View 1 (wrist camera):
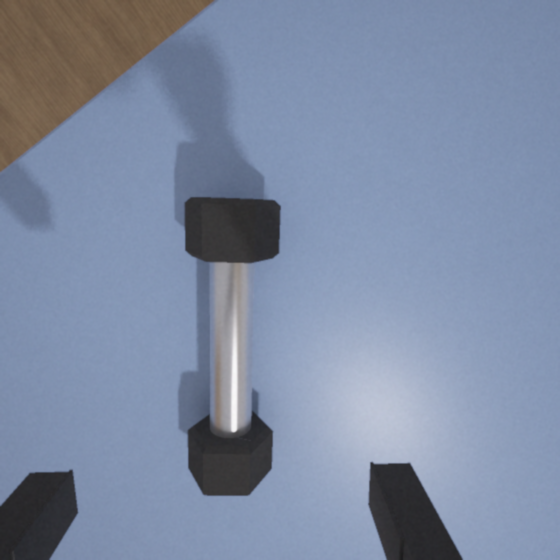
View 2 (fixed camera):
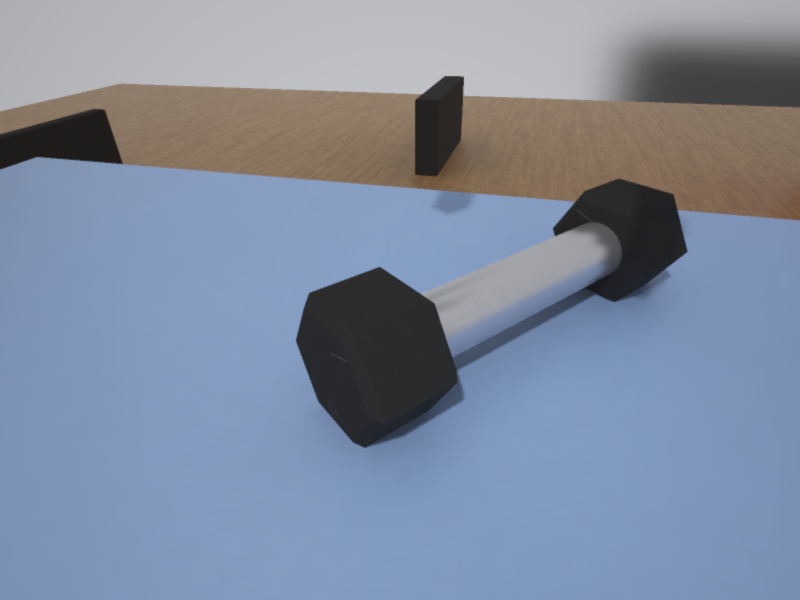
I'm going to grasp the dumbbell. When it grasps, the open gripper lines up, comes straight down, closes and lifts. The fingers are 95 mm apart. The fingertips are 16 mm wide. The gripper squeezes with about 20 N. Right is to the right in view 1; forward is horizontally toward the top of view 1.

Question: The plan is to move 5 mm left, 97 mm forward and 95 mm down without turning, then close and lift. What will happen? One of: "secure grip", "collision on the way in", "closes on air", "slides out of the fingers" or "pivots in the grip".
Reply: slides out of the fingers

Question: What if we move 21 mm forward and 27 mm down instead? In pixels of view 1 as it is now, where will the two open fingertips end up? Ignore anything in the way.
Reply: [104, 390] and [353, 385]

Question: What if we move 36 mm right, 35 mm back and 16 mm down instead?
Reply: [201, 540] and [446, 532]
